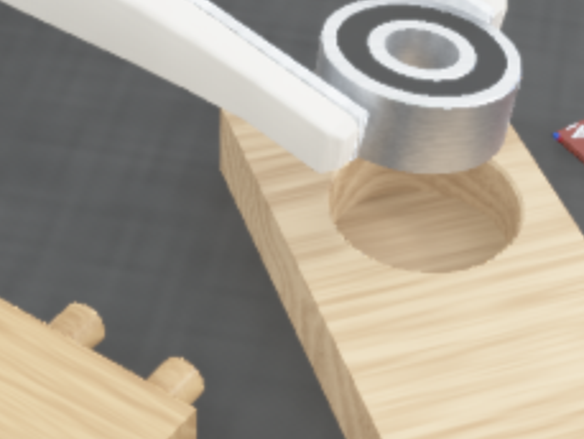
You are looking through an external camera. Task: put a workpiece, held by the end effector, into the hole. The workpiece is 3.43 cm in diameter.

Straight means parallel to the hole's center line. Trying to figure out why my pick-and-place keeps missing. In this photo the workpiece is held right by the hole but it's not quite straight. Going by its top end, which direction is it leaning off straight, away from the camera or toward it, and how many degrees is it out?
Away from the camera, 7.1°
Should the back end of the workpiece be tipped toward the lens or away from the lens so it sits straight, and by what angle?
Toward the lens, 7.1°
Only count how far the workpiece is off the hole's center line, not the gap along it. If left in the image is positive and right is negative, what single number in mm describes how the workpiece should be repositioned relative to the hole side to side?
-5 mm
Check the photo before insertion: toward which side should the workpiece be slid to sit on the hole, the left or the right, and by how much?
The right, 5 mm
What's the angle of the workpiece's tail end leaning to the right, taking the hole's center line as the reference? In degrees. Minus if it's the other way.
4.5
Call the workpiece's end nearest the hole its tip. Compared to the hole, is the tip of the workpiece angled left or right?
Left.
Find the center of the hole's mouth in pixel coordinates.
(425,202)
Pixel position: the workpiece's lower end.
(408,115)
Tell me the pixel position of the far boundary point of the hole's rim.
(432,139)
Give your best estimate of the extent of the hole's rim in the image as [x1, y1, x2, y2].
[329, 139, 520, 270]
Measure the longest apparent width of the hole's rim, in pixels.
192
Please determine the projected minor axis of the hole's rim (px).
129
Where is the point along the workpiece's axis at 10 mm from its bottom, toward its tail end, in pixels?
(418,65)
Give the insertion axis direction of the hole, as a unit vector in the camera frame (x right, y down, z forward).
[-0.07, 0.66, 0.75]
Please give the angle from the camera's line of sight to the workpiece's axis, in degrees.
58.0
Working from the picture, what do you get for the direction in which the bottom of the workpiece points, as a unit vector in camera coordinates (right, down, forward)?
[-0.16, 0.73, 0.66]
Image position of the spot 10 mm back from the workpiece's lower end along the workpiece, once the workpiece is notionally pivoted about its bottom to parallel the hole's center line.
(413,68)
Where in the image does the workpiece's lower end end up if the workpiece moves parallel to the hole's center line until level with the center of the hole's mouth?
(399,201)
